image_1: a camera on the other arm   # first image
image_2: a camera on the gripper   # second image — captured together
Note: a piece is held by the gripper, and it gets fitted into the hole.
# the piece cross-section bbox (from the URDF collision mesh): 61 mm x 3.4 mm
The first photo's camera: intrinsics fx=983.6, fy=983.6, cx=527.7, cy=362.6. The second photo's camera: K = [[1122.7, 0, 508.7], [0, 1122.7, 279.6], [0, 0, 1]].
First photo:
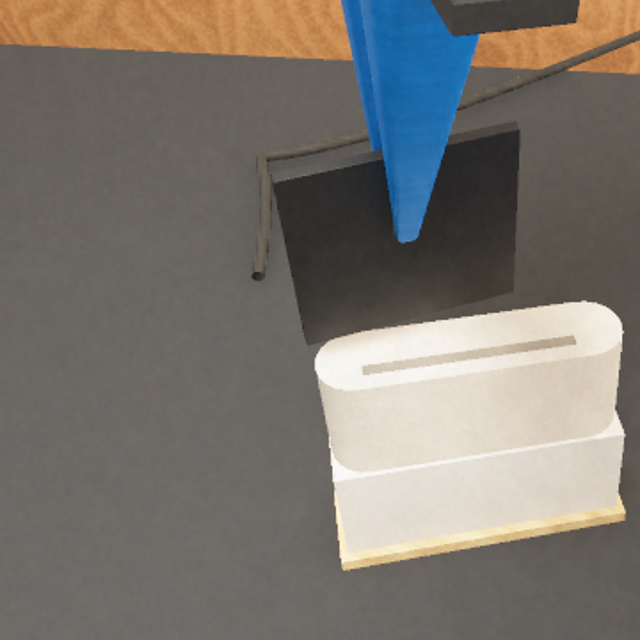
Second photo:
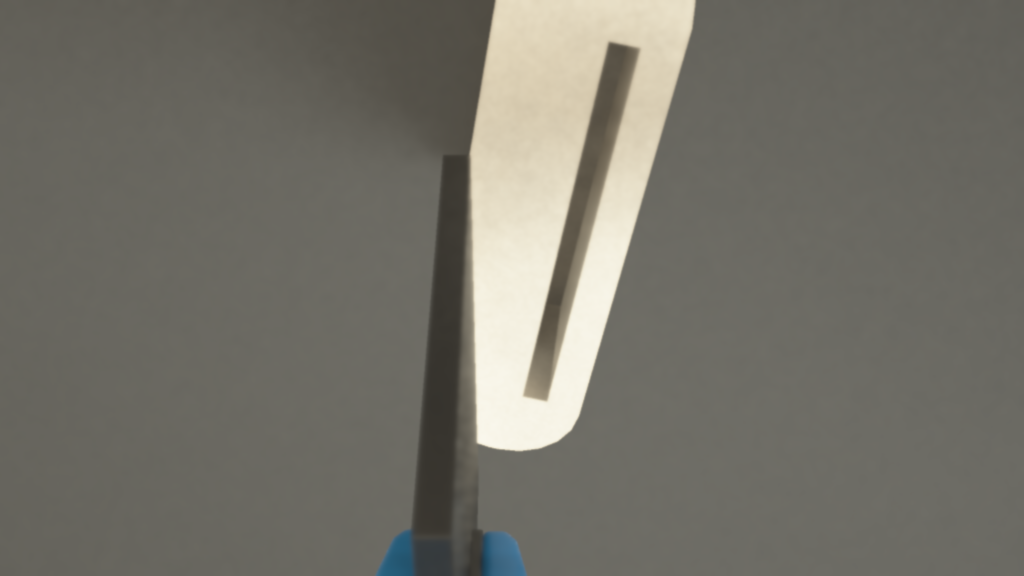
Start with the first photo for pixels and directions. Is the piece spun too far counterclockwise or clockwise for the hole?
Counterclockwise

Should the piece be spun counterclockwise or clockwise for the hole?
Clockwise

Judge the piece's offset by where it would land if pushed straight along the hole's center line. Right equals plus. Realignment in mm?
15.9 mm

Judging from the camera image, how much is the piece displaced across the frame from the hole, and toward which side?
15.9 mm toward the left

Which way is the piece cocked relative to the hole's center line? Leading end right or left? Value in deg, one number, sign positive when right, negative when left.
-1.1

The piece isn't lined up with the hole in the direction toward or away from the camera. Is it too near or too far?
Too far

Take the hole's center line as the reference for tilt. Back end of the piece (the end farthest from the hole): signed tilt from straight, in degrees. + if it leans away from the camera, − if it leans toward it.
-7.1°

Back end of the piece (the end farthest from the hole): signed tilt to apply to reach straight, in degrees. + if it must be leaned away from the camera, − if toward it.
7.1°
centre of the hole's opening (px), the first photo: (470, 354)
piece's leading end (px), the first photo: (411, 314)
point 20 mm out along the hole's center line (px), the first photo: (468, 301)
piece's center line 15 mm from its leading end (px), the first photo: (408, 277)
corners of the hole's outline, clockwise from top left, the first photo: (361, 365), (573, 335), (577, 344), (362, 375)
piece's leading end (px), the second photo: (463, 337)
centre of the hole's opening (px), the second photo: (574, 243)
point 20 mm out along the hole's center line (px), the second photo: (561, 338)
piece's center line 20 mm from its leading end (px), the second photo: (458, 442)
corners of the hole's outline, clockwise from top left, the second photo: (608, 41), (640, 47), (547, 401), (522, 396)
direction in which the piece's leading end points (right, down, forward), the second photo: [0.00, -0.63, 0.78]
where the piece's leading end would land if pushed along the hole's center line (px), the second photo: (470, 305)
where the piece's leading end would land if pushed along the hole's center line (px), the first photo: (413, 333)

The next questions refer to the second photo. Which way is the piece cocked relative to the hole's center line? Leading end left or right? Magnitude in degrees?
7.2 degrees left
